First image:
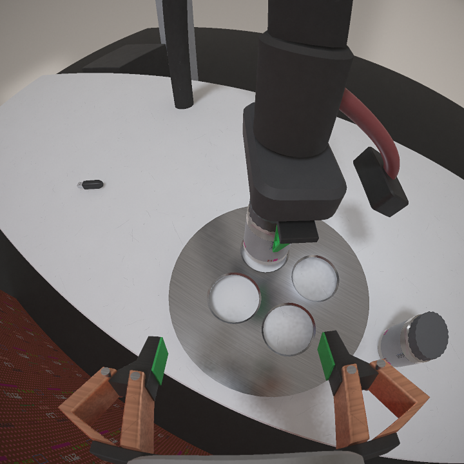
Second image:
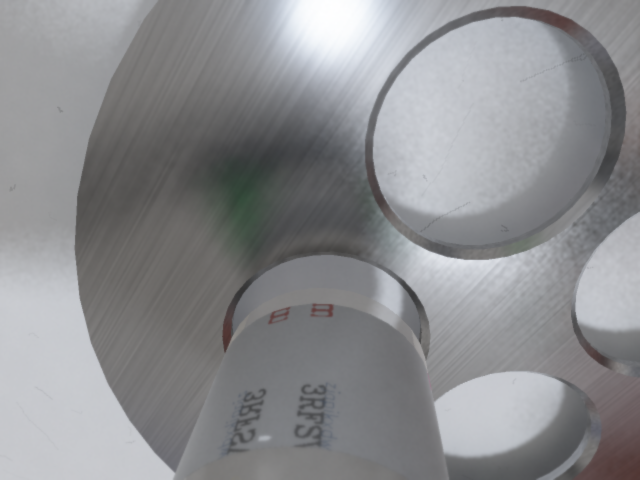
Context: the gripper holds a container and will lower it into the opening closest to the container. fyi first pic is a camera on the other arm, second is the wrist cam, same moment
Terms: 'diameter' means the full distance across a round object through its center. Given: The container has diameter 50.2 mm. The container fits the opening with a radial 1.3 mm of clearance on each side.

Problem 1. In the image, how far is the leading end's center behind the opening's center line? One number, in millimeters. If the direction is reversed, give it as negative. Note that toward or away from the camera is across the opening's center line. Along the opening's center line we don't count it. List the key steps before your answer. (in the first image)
The first image: leading end at [265, 245], opening at [264, 250]
The second image: leading end at [325, 369], opening at [325, 343]
Let g be the gap along the axis, d the offset away from the first image's camera, and s the offset to the right in the first image
s ≈ -0.2 mm
In the first image it looks 4.8 mm out along the axis: 0.48 g + 0.88 d = 4.8
In the second image it looks 6.5 mm out along the axis: 0.61 g - 0.22 d - 0.76 s = 6.5
Solving: g = 10.3 mm, d = -0.2 mm
Final answer: -0.2
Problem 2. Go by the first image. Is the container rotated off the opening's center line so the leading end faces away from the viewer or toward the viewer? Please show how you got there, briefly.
Leading end at [265, 245]
30 mm back along its center line: [269, 230]
If it were straight, that would be at [269, 231]
The difference has a component of 1.5 px away from the viewer
At about 0.83 px/mm, that's 1.5 / 0.83 = 1.8 mm
Its rear end leans asin(1.8 / 30) = 3° that way, so its leading end points toward the viewer
Final answer: toward
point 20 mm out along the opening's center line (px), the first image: [267, 241]
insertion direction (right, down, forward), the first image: [0.00, 0.53, 0.85]
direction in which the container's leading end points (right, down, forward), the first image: [-0.03, 0.58, 0.82]
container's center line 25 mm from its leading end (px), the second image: [317, 449]
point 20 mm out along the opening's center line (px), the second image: [324, 397]
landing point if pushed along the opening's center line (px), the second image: [326, 344]
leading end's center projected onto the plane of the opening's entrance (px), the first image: [264, 250]
